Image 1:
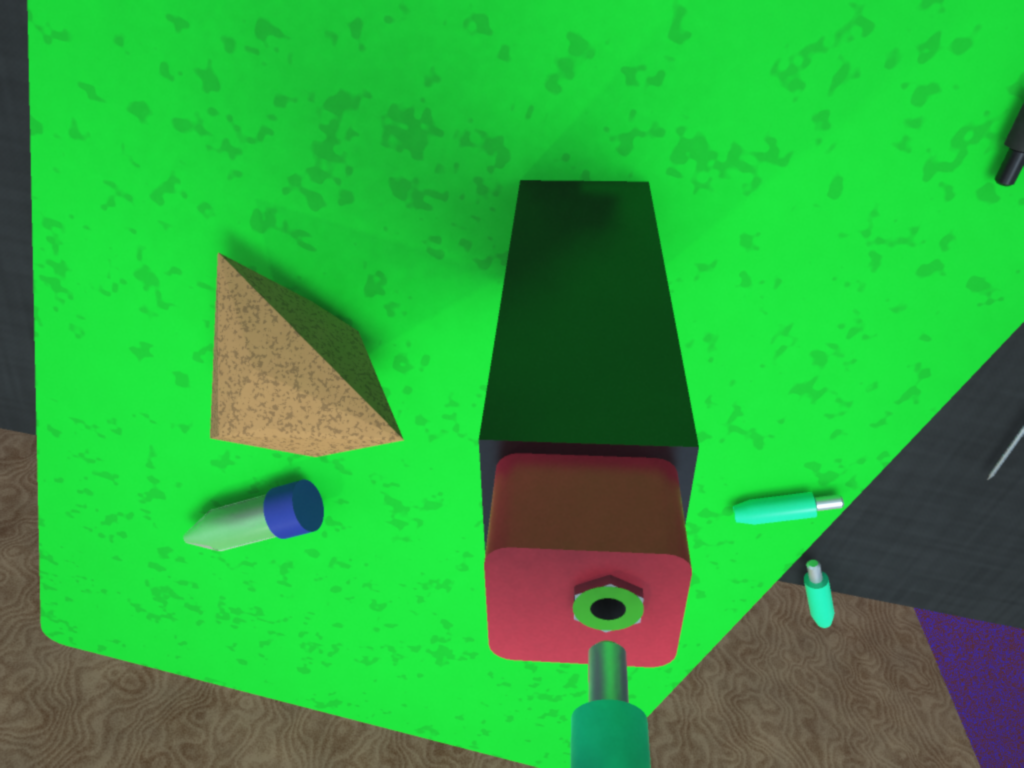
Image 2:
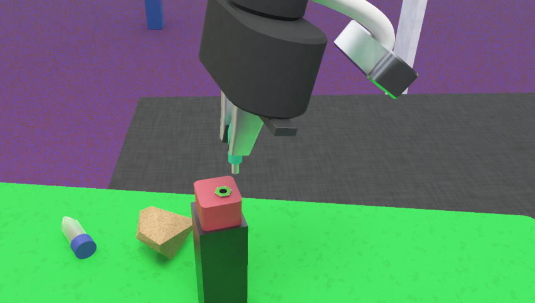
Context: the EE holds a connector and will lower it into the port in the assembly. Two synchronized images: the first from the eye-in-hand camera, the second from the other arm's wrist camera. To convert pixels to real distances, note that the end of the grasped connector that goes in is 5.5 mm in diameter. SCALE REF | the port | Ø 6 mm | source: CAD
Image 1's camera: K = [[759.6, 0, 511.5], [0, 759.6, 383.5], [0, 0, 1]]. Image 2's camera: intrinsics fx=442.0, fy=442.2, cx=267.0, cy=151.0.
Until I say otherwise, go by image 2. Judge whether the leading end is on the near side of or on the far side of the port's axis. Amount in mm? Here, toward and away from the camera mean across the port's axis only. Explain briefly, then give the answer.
Image 2: leading end at (235, 172), port at (223, 191)
Image 1: leading end at (607, 648), port at (608, 609)
Let g be the gap along the axis, d the offset away from image 2's camera, and s the offset to the right in image 2
s ≈ 9.4 mm
In image 2 it looks 13.3 mm out along the axis: 0.79 g + 0.61 d - 0.01 s = 13.3
In image 1 it looks -0.4 mm across the axis (right is positive): -0.95 d + 0.31 s = -0.4
Solving: g = 14.3 mm, d = 3.5 mm
=> Far side, 3.5 mm

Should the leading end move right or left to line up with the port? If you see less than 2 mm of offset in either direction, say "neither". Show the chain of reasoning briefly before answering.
Leading end at (235, 172), port at (223, 191)
Gap along the axis ≈ 14.3 mm
Pushed straight in, it lands at (235, 188)
Its miss has a component of 12.5 px right
Scale that way ≈ 1.33 px/mm
Offset = 12.5 / 1.33 = 9.4 mm
=> Left
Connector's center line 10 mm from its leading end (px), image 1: (608, 713)
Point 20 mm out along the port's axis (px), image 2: (222, 169)
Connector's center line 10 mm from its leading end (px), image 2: (235, 161)
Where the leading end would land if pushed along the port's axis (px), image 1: (604, 570)

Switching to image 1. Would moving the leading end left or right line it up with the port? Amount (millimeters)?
Right, 0.4 mm
